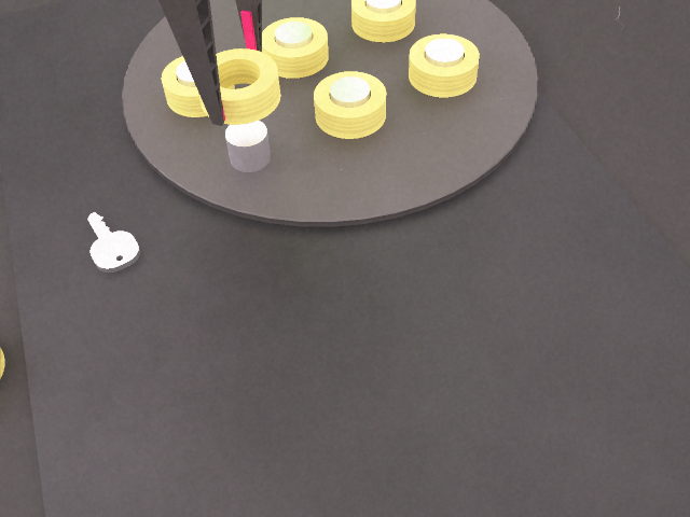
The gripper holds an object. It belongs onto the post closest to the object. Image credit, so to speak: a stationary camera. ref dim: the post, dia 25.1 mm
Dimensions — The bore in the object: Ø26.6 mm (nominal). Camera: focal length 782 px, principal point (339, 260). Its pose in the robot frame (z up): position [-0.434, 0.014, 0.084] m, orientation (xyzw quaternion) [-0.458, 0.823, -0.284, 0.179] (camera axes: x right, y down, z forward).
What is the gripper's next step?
It's lined up and straight, so guide it straight on.
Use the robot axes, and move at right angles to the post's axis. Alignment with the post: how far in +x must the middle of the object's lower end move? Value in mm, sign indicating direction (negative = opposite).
0.1
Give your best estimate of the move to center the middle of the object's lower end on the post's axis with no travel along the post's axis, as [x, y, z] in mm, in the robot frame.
[0.1, 0.3, 0.0]
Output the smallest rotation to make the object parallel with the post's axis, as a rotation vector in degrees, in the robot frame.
[1, 0, 0]
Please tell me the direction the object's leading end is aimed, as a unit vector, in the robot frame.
[0.00, -0.01, -1.00]
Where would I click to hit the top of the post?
(246, 132)
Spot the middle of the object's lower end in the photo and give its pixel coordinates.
(240, 98)
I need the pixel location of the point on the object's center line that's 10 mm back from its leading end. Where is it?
(238, 84)
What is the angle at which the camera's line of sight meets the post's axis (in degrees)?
49
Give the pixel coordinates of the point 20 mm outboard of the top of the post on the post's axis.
(241, 106)
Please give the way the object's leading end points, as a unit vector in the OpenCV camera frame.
[0.04, 0.62, 0.78]
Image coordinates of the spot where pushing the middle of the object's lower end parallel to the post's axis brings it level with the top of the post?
(246, 132)
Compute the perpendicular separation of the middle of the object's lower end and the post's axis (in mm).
0.3
